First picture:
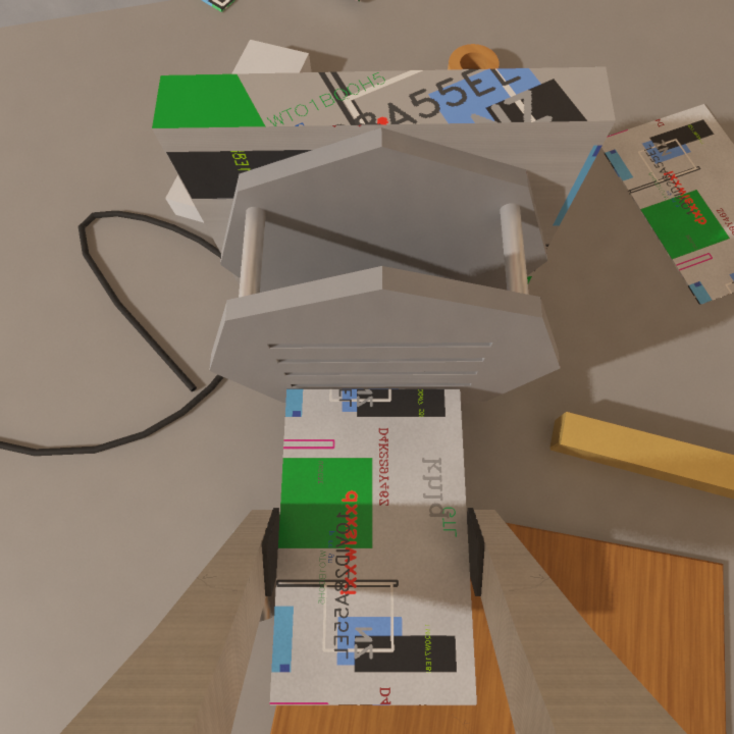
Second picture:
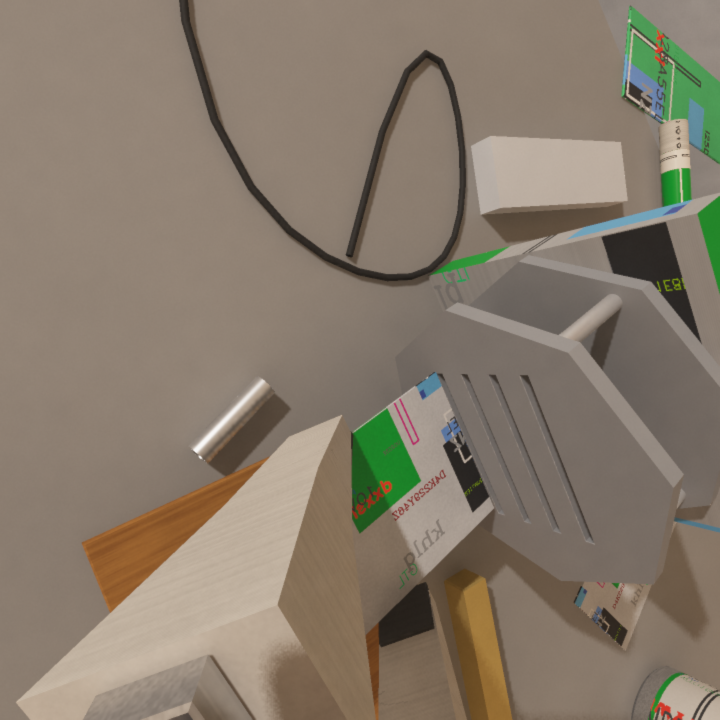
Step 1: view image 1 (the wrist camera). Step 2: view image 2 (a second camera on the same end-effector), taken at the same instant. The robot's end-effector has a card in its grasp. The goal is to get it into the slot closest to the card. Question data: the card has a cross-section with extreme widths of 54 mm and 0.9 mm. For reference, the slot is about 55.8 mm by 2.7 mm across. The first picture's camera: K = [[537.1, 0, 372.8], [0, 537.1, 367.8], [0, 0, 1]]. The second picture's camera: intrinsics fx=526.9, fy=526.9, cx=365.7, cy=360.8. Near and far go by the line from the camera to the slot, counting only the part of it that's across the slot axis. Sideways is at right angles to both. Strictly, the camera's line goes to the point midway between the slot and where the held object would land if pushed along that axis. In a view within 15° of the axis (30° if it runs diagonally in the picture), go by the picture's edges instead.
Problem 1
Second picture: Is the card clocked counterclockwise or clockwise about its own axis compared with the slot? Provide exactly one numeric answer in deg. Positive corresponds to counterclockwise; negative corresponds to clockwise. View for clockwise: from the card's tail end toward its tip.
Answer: -1

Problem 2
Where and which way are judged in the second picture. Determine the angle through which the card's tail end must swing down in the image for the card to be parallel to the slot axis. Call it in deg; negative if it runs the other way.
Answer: 0
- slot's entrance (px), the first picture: (380, 385)
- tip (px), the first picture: (373, 388)
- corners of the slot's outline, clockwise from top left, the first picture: (290, 384), (471, 383), (469, 385), (292, 387)
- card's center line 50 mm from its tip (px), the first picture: (373, 558)
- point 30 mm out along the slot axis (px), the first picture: (381, 482)
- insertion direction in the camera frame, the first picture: [0.00, -0.95, 0.32]
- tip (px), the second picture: (465, 442)
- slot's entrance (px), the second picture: (471, 446)
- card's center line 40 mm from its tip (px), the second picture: (377, 518)
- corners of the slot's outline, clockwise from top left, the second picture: (436, 374), (442, 374), (504, 515), (498, 513)
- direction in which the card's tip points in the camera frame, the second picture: [0.74, -0.49, 0.46]
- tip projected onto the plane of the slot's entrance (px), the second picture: (467, 440)
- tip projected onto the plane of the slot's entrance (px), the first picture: (373, 385)

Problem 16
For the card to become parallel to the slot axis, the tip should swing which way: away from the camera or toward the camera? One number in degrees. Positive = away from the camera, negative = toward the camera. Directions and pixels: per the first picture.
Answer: 0
